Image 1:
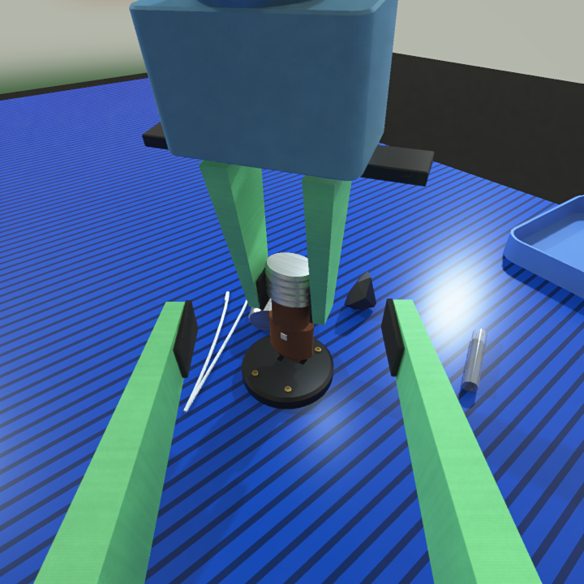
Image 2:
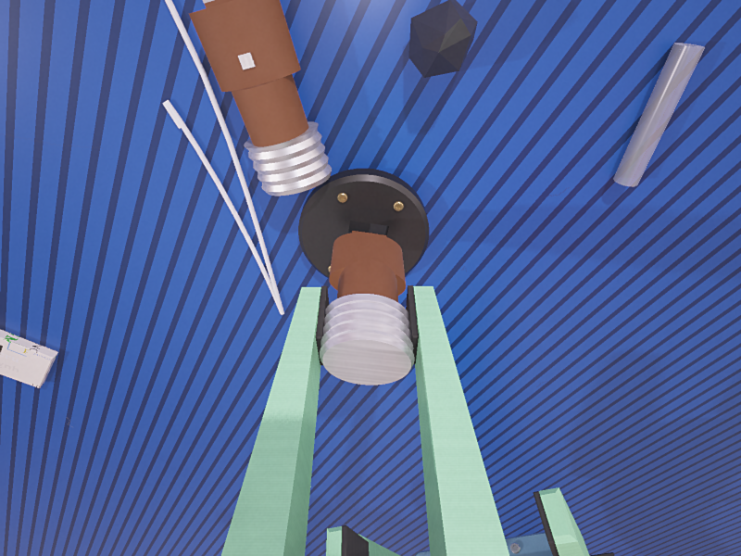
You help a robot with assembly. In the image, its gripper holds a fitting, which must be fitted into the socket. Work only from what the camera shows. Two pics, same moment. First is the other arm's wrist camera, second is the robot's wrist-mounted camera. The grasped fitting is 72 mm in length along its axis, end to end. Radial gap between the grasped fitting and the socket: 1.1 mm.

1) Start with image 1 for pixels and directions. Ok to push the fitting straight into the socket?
Yes. It's lined up and straight, so guide it straight in.
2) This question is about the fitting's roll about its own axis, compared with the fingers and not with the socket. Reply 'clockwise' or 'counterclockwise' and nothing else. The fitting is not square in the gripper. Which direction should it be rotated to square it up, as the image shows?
counterclockwise
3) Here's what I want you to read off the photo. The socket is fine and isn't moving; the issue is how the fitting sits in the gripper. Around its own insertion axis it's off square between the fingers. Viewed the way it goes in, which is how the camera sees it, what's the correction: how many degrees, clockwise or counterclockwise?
10.1 degrees counterclockwise
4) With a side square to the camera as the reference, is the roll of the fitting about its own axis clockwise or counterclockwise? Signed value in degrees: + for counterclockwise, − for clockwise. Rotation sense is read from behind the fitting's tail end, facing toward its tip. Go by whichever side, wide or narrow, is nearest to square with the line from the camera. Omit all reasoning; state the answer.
-32.0
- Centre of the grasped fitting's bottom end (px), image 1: (291, 354)
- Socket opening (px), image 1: (291, 359)
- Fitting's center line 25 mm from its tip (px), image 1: (291, 327)
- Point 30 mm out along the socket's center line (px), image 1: (291, 326)
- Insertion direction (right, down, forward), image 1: [0.01, 0.78, 0.63]
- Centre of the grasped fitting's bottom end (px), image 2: (368, 240)
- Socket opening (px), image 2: (367, 233)
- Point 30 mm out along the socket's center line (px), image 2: (367, 271)
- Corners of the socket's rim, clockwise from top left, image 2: (350, 220), (389, 226), (384, 245), (347, 239)
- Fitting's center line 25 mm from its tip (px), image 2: (367, 273)
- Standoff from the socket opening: 5.2 mm
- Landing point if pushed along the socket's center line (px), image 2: (368, 234)
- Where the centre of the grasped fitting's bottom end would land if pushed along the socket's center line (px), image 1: (291, 360)
